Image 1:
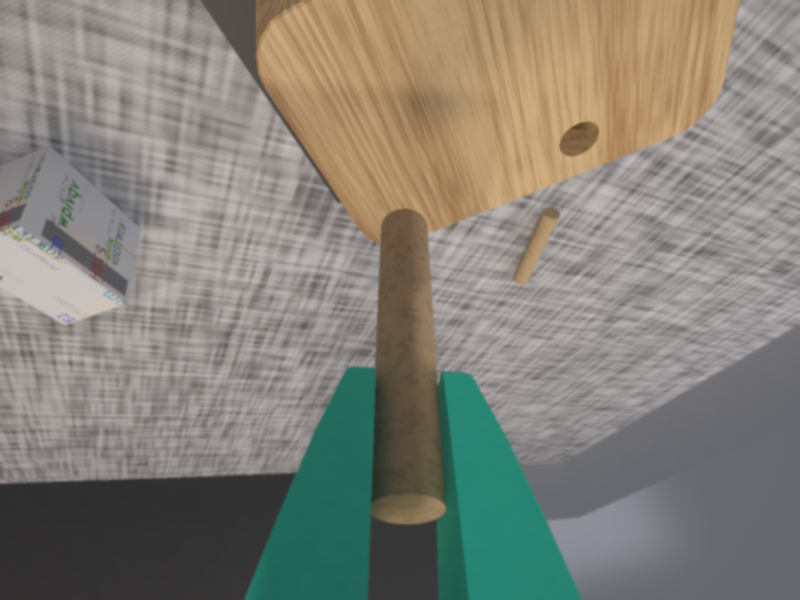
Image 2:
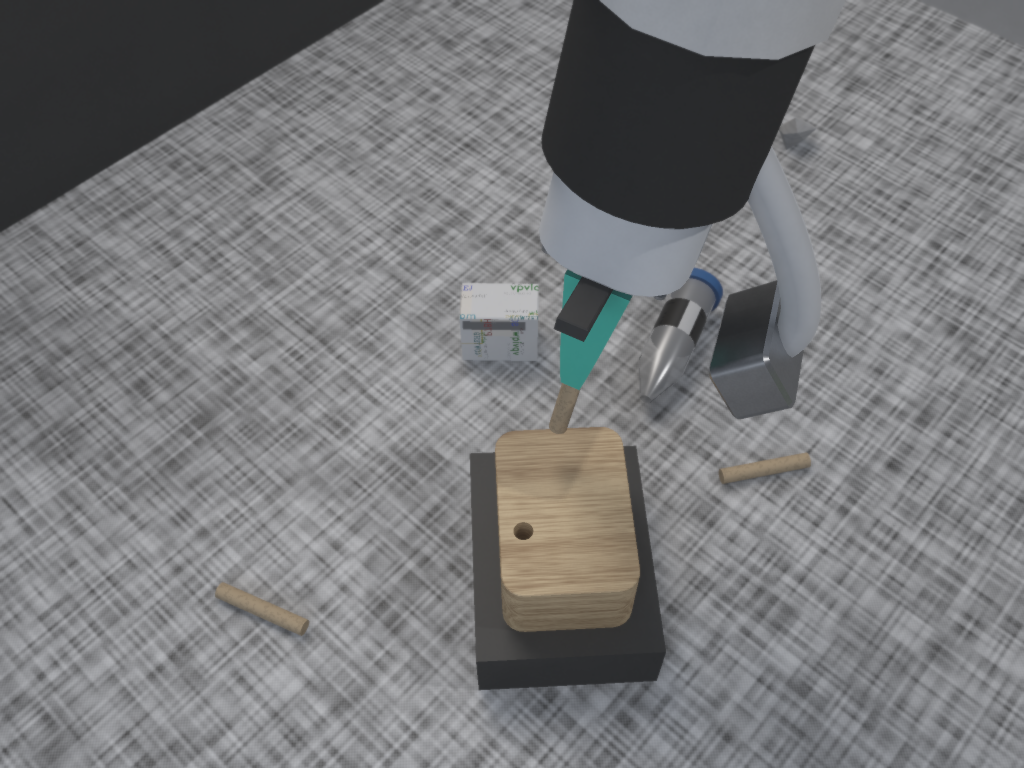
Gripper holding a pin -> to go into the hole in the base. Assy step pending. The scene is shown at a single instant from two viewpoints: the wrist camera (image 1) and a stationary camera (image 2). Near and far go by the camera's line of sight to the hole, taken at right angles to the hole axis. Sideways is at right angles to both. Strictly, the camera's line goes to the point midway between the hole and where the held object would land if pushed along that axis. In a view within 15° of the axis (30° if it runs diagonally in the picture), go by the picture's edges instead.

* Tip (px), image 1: (404, 227)
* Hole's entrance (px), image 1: (579, 139)
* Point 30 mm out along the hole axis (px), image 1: (646, 242)
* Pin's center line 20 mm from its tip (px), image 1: (405, 313)
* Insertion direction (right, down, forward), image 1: [-0.18, -0.79, 0.59]
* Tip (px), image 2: (557, 427)
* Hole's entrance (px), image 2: (523, 531)
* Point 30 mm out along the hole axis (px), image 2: (523, 496)
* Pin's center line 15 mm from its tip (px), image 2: (565, 404)
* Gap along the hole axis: 21.4 mm
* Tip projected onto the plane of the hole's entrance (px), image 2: (556, 453)
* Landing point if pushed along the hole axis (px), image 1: (384, 151)

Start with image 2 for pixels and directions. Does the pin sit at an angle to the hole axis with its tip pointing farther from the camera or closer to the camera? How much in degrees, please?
8° closer

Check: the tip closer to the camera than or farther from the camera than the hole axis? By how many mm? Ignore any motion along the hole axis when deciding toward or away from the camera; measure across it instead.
39.4 mm farther

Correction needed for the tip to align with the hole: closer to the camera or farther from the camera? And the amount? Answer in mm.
39.4 mm closer

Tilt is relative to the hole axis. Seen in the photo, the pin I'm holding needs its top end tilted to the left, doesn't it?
Yes

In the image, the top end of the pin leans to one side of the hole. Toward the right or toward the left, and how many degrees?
Toward the right, 10°
